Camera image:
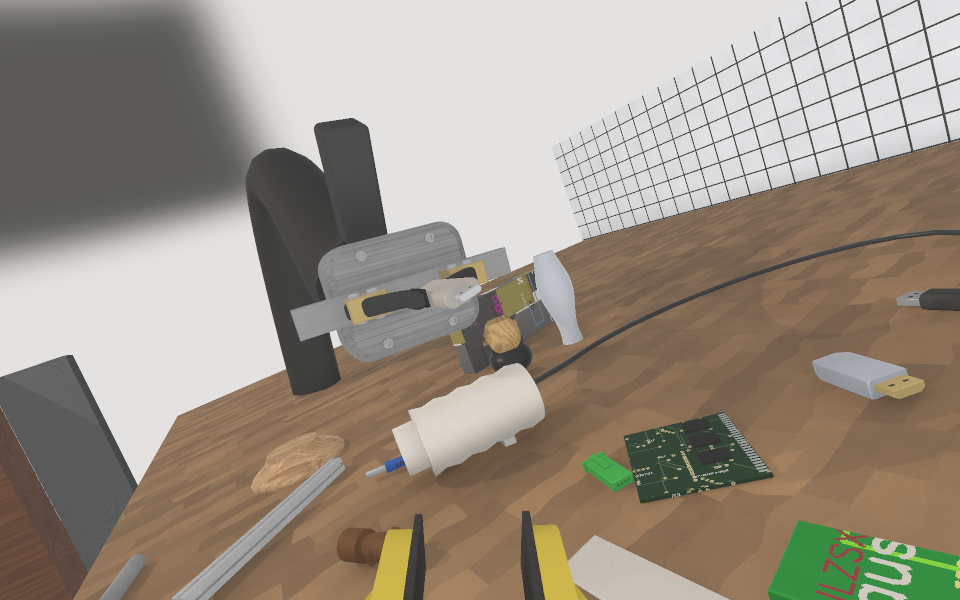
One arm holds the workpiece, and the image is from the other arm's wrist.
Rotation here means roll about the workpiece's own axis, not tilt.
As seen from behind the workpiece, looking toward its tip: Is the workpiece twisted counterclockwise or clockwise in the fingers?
clockwise
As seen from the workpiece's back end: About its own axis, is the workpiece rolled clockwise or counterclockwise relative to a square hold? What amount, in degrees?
clockwise, 15°
